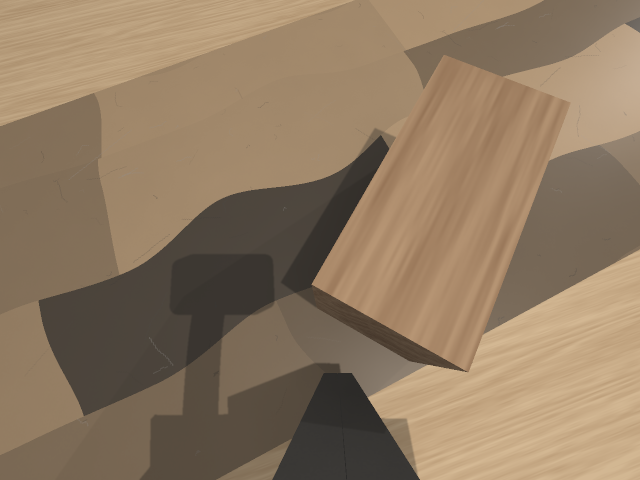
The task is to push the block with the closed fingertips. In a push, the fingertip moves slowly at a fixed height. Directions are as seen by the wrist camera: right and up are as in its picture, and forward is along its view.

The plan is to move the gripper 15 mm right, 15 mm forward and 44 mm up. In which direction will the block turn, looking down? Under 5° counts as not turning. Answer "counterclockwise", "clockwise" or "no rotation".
clockwise
